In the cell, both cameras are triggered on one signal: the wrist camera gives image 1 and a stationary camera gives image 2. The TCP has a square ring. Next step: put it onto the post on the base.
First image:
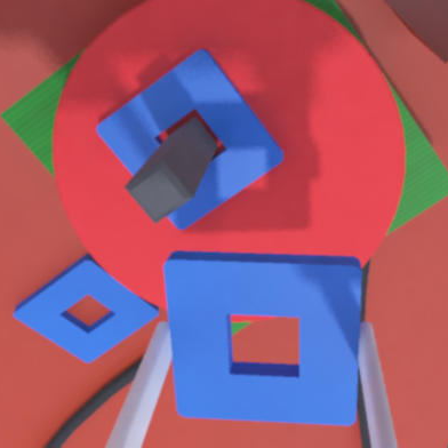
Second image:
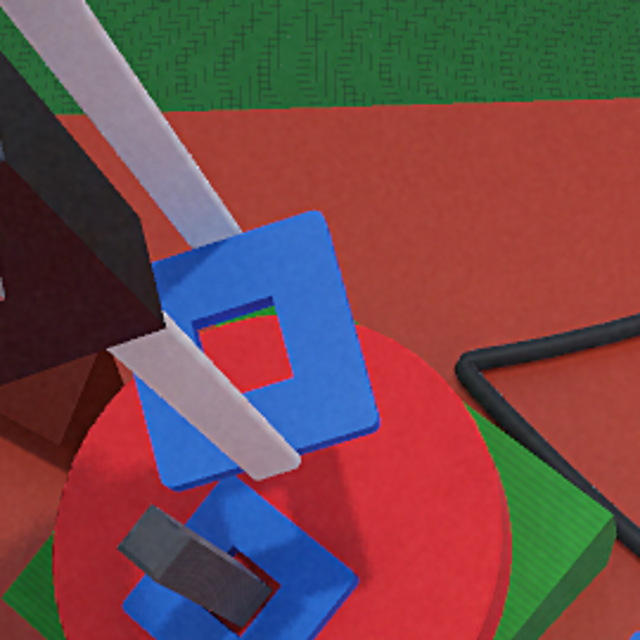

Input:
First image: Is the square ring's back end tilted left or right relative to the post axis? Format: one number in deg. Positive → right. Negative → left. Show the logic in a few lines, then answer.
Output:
Leading end at (266, 334)
10 mm back along its center line: (259, 364)
If it were straight, that would be at (264, 361)
The difference has a component of 3.4 px left
At about 5.01 px/mm, that's 3.4 / 5.01 = 0.7 mm
Its back end leans asin(0.7 / 10) = 4° that way, so its leading end points right
So: -4
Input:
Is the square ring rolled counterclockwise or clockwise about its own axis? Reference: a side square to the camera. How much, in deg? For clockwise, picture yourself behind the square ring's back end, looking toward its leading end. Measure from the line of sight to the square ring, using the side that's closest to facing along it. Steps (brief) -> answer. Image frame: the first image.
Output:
Across its leading end, its midline runs from (175, 330) to (358, 337)
Square to the camera, that would run from (176, 315) to (355, 352)
So it's rolled about 11° counterclockwise
So: Counterclockwise, 11°
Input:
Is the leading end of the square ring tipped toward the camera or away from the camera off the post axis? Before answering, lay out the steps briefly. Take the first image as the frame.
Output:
If it were straight, the square ring would be seen about 32° from end-on
It's seen about 36° from end-on
Its back end leans 36 - 32 = 4° away from the camera, so its leading end points toward the camera
So: Toward
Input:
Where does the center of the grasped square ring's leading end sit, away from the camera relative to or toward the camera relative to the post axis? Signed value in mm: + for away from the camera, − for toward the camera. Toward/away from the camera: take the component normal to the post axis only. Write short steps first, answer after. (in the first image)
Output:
The first image: leading end at (266, 334), post at (157, 194)
The second image: leading end at (248, 357), post at (150, 541)
Let g be the gap along the axis, d the offset away from the first image's camera, and s the offset to the right in the first image
s ≈ 30.6 mm
In the first image it looks 12.9 mm out along the axis: 0.38 g + 0.88 d - 0.28 s = 12.9
In the second image it looks 1.4 mm out along the axis: 0.47 g - 0.78 d + 0.42 s = 1.4
Solving: g = 9.4 mm, d = 20.3 mm
So: 20.3
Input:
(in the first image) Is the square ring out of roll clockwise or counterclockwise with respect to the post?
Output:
Clockwise
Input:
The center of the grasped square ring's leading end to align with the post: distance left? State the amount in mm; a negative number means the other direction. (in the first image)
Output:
30.6
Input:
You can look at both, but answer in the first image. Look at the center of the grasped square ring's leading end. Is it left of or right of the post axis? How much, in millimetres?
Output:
Right, 30.6 mm
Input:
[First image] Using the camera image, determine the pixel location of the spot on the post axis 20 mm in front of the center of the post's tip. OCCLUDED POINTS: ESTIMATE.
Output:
(133, 229)
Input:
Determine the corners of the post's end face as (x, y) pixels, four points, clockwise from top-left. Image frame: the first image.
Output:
(131, 190), (160, 169), (183, 198), (154, 218)
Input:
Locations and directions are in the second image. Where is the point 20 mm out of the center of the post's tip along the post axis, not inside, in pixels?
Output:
(101, 512)
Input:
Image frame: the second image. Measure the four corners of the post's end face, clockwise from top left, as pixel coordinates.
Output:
(148, 511), (179, 537), (152, 570), (122, 545)
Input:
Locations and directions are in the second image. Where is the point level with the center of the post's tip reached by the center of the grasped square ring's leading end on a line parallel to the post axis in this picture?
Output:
(265, 377)
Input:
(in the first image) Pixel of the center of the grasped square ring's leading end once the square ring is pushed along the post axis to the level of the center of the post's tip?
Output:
(267, 311)
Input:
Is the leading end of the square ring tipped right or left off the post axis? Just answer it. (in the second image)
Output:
Left
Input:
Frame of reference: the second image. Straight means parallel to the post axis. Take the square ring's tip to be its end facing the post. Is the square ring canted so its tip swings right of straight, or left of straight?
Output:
Left
